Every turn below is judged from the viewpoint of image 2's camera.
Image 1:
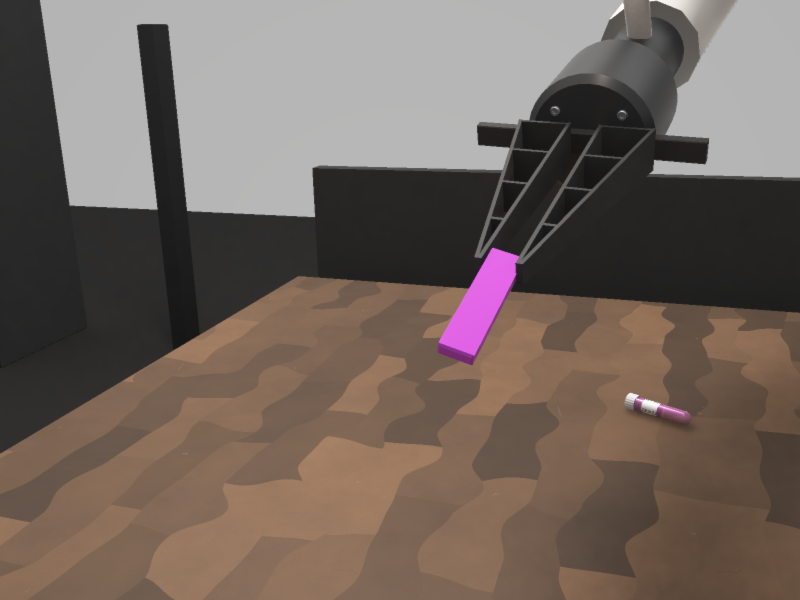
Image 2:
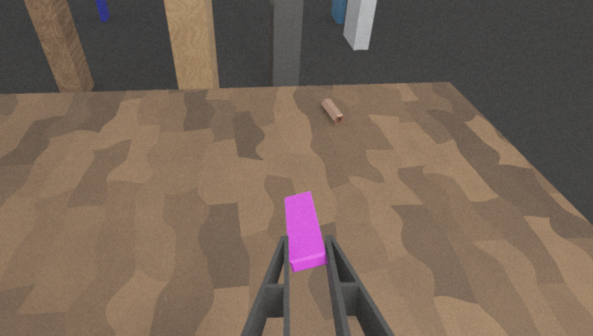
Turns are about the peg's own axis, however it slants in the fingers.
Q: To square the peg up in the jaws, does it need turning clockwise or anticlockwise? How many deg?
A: Clockwise, 14.0°

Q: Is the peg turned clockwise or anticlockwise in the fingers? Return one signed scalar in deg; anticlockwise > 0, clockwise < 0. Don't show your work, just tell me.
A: 14.0
